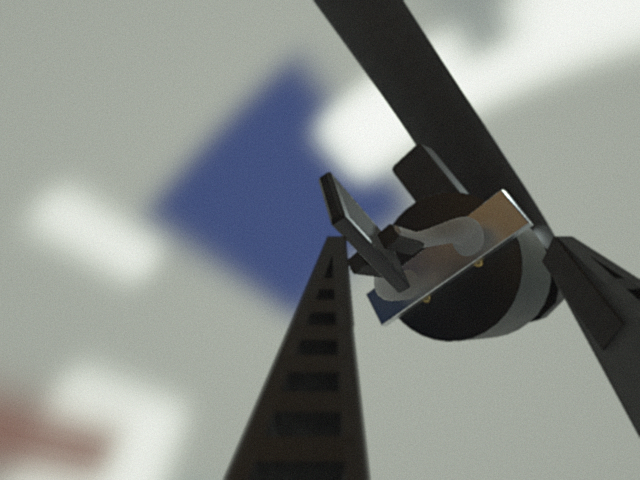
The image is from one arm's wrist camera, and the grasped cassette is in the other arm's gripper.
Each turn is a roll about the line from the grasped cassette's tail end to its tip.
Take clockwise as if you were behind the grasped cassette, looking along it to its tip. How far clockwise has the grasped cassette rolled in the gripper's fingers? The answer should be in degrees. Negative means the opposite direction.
3
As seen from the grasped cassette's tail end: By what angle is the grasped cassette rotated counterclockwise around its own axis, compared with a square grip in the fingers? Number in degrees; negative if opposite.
-3
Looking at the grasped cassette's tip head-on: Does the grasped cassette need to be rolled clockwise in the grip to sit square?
yes
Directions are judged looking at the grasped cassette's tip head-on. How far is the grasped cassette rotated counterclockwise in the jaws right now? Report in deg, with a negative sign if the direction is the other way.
3
